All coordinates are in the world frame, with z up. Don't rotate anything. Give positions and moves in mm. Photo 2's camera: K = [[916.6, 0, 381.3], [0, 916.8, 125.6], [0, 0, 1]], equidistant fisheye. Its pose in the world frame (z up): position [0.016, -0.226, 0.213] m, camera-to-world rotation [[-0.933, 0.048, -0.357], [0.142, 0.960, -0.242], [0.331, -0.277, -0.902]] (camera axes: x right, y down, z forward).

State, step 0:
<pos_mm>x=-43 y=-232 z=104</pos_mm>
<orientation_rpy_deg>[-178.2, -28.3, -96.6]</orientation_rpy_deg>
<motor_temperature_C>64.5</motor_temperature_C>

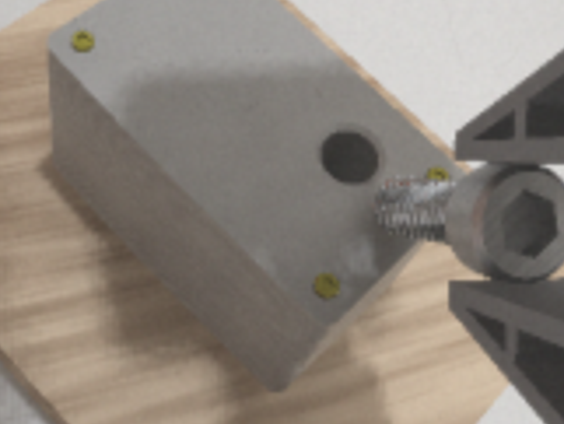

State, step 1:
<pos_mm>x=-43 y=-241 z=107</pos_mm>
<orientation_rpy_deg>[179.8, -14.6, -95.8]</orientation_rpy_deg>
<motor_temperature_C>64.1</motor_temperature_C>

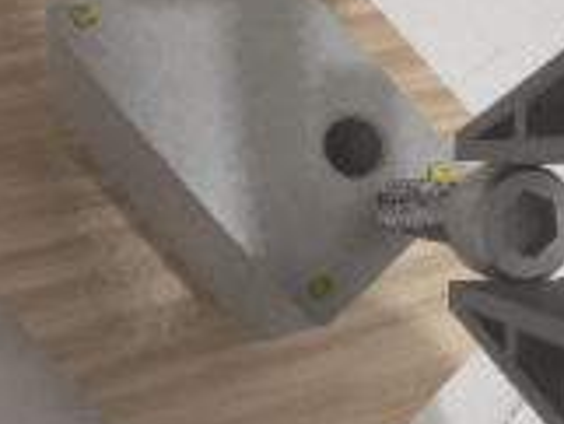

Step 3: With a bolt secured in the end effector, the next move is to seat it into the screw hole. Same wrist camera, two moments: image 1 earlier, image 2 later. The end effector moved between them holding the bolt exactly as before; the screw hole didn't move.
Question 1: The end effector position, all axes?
x=-43 y=-241 z=107

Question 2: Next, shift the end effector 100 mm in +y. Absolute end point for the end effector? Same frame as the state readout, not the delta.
x=-43 y=-141 z=107

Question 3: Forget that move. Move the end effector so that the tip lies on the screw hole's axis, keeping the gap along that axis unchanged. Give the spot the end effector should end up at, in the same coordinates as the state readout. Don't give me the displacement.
x=-37 y=-253 z=107
